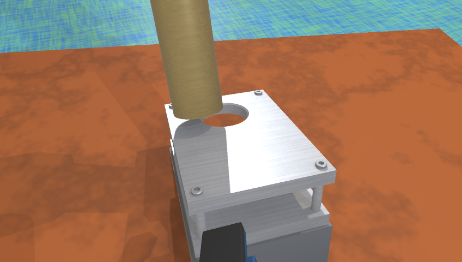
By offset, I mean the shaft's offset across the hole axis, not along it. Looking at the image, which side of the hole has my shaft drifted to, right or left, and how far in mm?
Left, 15.7 mm
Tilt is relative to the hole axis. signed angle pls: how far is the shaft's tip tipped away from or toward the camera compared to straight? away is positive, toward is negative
-8°
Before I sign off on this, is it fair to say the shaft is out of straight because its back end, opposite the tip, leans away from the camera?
Yes
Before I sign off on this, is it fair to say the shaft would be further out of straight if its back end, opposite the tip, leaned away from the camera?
Yes
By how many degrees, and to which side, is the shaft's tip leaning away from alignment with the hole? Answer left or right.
4 degrees, right
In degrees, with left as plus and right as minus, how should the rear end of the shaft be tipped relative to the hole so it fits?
-4°
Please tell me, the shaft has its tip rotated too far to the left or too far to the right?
Too far to the right.
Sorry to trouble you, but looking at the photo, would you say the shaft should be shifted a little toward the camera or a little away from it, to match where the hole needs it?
away
